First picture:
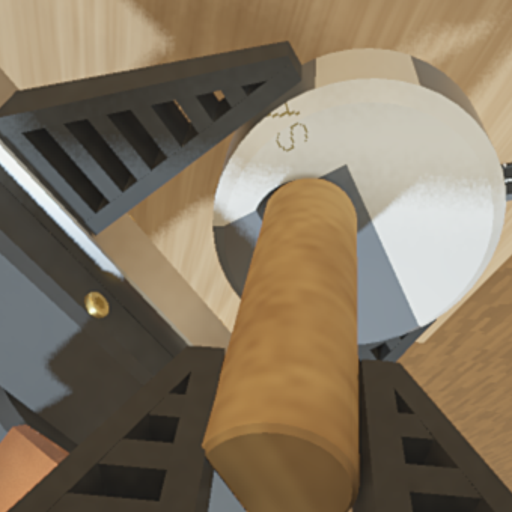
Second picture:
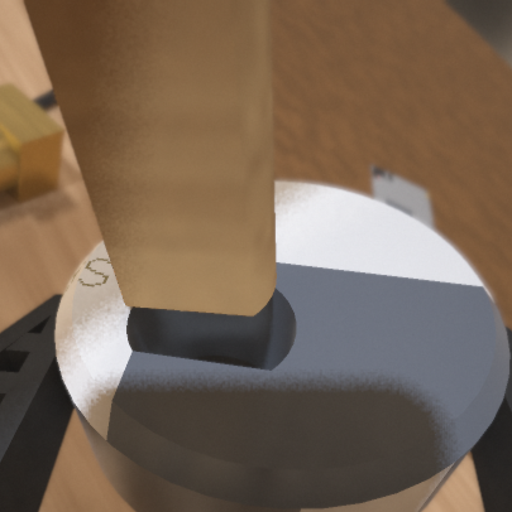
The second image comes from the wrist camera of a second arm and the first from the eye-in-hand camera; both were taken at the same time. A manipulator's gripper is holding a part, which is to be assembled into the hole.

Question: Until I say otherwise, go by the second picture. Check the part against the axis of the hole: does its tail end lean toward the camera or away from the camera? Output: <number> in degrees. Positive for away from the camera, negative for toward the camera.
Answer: 2

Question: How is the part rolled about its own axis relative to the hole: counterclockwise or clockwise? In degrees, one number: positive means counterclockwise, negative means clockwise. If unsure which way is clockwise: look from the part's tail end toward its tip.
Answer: -2

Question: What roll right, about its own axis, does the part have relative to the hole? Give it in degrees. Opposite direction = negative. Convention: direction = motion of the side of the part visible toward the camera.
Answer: -2

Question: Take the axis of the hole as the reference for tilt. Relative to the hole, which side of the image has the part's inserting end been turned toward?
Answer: Right

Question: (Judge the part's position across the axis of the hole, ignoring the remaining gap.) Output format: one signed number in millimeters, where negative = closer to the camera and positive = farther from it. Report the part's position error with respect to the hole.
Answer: 2.5

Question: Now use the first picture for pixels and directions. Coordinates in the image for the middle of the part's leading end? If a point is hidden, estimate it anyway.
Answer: (308, 224)

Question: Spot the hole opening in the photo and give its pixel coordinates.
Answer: (302, 229)

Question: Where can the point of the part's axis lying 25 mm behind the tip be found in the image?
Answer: (298, 302)

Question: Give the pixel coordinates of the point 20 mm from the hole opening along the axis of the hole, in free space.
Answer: (299, 297)

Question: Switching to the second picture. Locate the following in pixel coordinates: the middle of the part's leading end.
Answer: (200, 285)

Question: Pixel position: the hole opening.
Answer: (211, 321)

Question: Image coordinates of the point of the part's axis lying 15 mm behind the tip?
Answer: (174, 138)

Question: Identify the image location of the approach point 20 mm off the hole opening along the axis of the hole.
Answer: (206, 125)

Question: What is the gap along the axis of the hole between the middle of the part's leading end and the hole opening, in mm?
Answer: 2.8

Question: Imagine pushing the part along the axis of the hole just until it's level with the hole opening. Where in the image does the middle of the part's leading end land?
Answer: (201, 306)

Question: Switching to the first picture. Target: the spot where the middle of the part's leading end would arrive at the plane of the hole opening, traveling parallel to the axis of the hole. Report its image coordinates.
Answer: (309, 216)
